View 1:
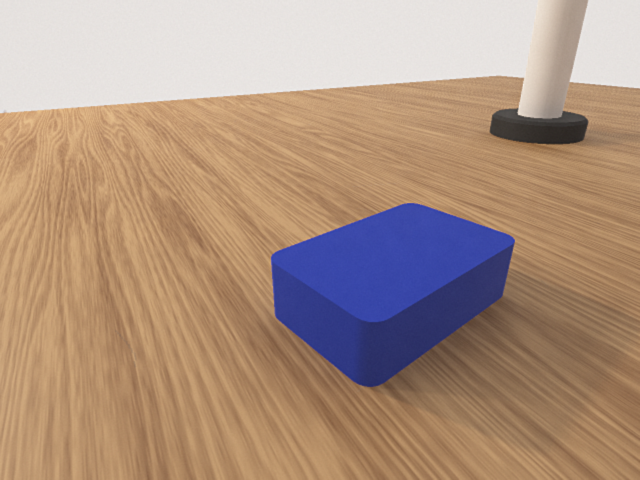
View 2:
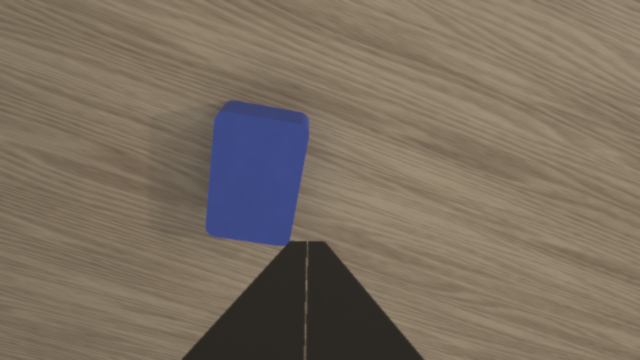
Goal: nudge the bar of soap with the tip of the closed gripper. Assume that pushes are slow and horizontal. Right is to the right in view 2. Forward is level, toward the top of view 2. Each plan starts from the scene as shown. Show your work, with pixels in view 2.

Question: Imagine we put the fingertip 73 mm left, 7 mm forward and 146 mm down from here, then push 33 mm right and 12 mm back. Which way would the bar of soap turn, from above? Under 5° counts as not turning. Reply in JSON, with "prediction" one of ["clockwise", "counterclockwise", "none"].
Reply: Center of mass: [257, 175]
Path: [187, 99] to [244, 117]
Looking along the push, its line passes 32 mm left of the center of mass.
Pushing on the left turns it clockwise.
Answer: {"prediction": "clockwise"}

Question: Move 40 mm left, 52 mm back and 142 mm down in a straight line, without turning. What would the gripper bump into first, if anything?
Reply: Path of the gripper's tip: [307, 249] to [249, 189]
Height above the table: 152 mm to 10 mm
After 141 mm, a finger hits the bar of soap at [252, 189].
Answer: The bar of soap

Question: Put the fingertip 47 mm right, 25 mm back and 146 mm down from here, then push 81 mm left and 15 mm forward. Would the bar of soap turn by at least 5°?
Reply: Center of mass: [257, 175]
Path: [385, 148] to [256, 125]
Looking along the push, its line passes 30 mm right of the center of mass.
Pushing on the right turns it counterclockwise.
Answer: Yes

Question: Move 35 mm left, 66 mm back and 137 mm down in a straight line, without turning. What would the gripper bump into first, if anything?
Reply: Path of the gripper's tip: [307, 249] to [257, 212]
Height above the table: 152 mm to 16 mm
After 147 mm, a finger hits the bar of soap at [258, 210].
Answer: The bar of soap

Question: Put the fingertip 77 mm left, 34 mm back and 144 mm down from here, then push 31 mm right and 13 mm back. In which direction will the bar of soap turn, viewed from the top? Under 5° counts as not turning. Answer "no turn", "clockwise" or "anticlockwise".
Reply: Center of mass: [257, 175]
Path: [189, 164] to [240, 182]
Looking along the push, its line passes 11 mm right of the center of mass.
Pushing on the right turns it counterclockwise.
Answer: anticlockwise
